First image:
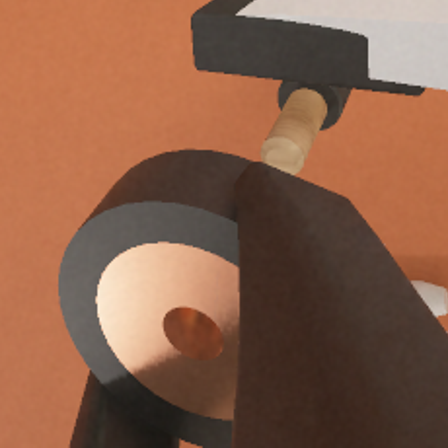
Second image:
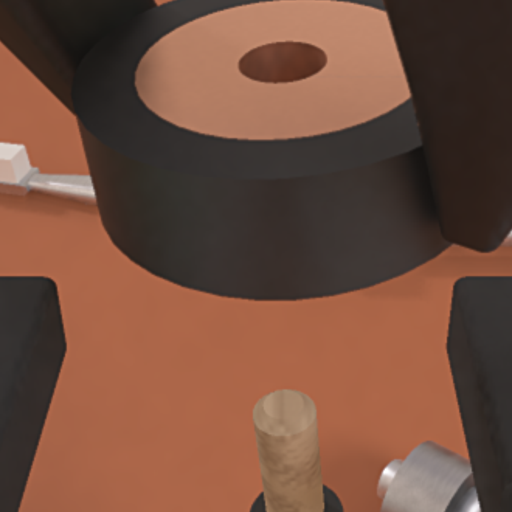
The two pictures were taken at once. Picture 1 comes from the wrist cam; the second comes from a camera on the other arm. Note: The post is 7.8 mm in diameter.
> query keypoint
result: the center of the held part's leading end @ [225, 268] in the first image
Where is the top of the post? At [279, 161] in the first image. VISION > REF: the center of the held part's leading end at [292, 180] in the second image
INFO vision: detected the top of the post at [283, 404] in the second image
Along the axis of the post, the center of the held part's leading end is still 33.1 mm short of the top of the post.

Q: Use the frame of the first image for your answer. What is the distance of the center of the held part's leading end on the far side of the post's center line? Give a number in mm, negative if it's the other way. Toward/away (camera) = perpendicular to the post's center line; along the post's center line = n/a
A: -4
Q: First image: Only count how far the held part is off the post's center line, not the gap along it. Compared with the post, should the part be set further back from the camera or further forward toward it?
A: Further back
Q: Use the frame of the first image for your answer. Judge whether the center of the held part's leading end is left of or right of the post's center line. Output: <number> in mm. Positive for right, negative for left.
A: 0
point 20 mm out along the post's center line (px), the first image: [244, 230]
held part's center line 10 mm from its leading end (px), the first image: [200, 318]
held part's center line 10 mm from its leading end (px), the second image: [284, 89]
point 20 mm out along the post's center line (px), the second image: [268, 276]
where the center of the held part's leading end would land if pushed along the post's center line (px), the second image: [312, 413]
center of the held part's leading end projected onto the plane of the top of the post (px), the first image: [288, 144]
